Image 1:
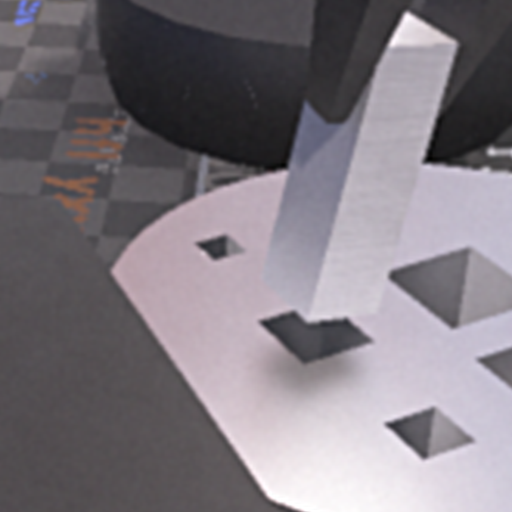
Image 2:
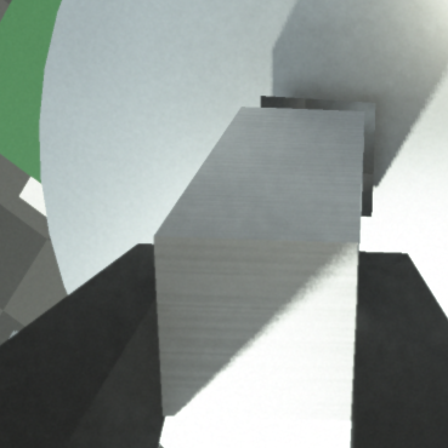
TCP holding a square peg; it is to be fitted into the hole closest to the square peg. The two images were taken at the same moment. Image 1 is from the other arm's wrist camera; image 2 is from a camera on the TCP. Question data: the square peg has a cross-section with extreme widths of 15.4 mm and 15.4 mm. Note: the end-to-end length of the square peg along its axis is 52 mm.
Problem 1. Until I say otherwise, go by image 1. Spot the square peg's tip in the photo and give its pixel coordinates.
[318, 295]
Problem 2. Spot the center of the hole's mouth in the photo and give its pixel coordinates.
[315, 331]
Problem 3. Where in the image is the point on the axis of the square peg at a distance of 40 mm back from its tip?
[373, 95]
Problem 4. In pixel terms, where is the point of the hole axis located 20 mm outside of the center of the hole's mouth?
[324, 239]
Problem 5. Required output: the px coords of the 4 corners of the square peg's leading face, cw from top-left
[260, 278], [328, 271], [376, 312], [307, 322]
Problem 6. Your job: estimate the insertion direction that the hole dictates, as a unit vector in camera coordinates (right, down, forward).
[0.03, 0.84, 0.54]
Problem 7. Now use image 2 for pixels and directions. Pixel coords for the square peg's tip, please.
[302, 169]
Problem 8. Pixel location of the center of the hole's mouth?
[317, 157]
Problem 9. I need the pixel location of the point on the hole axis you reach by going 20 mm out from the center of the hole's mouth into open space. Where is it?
[277, 192]
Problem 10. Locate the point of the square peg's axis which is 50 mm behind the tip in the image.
[260, 320]
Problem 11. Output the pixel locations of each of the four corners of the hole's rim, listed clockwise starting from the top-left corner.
[260, 95], [375, 102], [372, 217], [261, 208]
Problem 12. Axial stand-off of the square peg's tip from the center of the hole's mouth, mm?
7.9 mm
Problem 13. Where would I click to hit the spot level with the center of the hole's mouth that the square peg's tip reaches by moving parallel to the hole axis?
[316, 156]
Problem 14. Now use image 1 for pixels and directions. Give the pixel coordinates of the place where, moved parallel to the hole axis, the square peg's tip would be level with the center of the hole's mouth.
[314, 331]
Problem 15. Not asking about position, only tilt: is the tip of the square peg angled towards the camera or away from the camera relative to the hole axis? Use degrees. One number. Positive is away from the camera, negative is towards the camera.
-5
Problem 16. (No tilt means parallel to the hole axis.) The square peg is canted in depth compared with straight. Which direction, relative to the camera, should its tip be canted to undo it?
Away from the camera
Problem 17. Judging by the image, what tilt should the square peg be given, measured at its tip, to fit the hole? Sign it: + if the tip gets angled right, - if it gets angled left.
9°
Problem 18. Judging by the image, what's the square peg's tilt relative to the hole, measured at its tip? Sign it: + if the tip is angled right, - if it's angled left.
-9°
